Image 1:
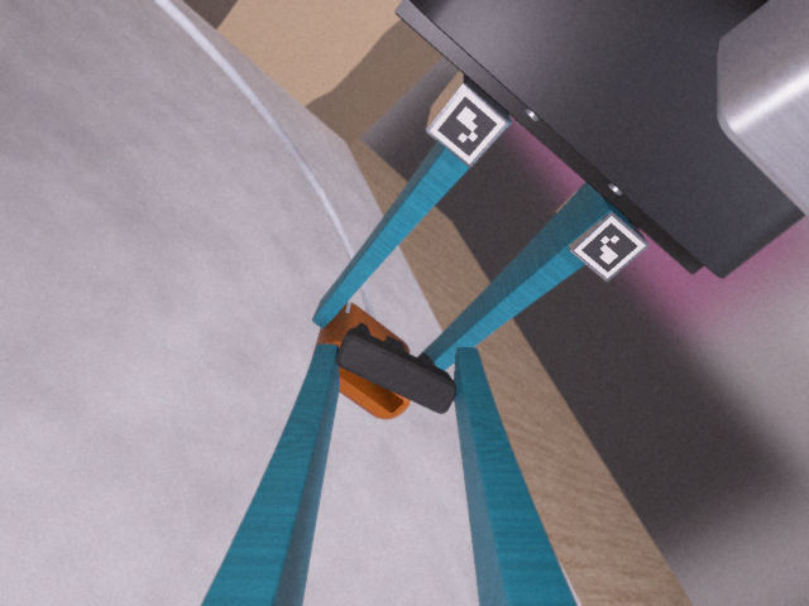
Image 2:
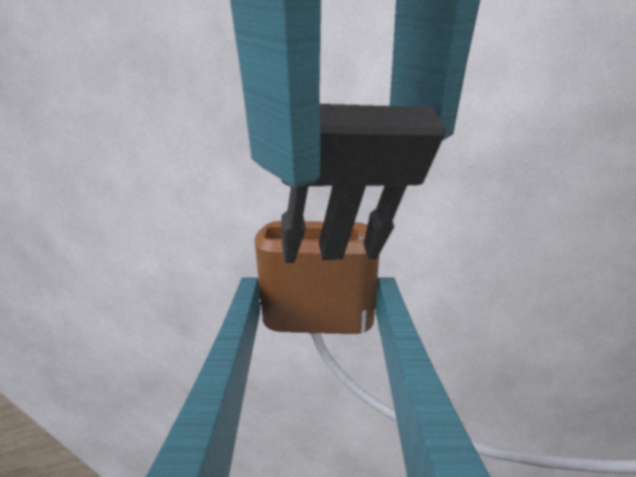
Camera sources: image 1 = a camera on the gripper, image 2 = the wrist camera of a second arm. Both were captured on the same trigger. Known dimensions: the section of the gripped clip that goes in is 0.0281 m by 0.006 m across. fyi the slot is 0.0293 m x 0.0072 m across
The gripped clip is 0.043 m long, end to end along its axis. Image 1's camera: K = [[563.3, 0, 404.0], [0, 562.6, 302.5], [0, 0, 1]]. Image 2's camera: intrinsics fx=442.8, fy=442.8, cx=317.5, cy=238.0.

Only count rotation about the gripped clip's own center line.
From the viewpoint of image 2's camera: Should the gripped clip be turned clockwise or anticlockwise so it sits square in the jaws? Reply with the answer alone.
Anticlockwise

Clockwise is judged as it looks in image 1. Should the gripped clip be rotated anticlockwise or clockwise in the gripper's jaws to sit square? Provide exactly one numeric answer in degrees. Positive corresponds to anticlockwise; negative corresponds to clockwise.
25

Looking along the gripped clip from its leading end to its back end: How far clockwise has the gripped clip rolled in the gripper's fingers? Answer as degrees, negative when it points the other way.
-25

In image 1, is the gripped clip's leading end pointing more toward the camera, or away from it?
Away
